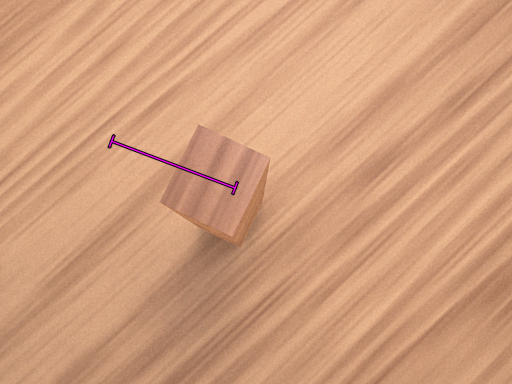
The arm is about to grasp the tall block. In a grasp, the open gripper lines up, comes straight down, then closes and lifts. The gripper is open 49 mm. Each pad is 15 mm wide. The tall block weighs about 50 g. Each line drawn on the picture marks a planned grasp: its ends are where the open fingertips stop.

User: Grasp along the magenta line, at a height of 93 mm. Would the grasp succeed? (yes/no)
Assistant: no
